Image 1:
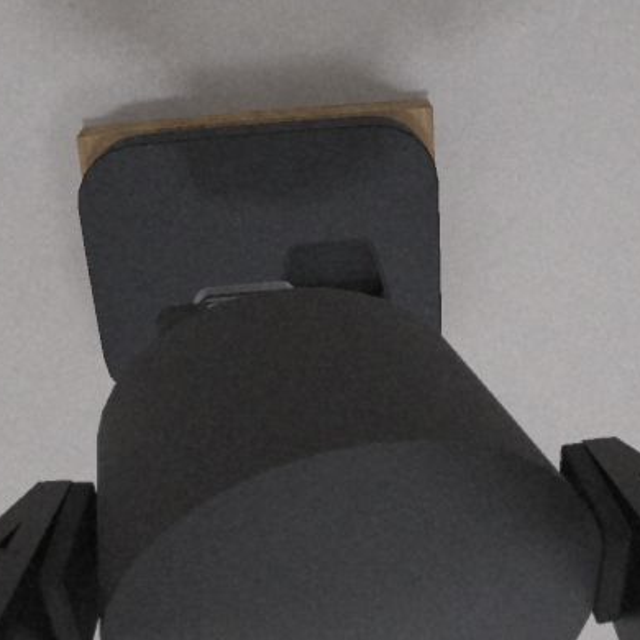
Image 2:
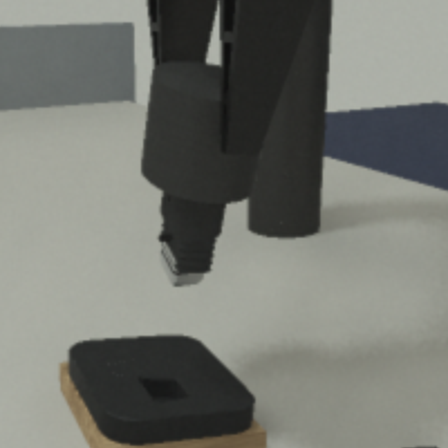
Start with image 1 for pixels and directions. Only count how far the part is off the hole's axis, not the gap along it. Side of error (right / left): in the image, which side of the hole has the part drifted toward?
Left
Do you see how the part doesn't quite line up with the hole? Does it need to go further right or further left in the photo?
It needs to go further right.
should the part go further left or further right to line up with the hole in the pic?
further right
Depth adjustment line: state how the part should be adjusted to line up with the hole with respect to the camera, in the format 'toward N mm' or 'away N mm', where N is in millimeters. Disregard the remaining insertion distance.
away 7.7 mm
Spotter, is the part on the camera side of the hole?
Yes
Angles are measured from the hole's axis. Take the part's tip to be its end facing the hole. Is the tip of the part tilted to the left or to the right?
The tip is tilted to the left.
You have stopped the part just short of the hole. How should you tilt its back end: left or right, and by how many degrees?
Left, 11°
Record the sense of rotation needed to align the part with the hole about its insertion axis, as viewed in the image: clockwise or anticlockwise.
anticlockwise
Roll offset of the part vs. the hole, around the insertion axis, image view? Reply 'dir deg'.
cw 4
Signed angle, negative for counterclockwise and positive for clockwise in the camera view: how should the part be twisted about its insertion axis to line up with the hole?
-4°
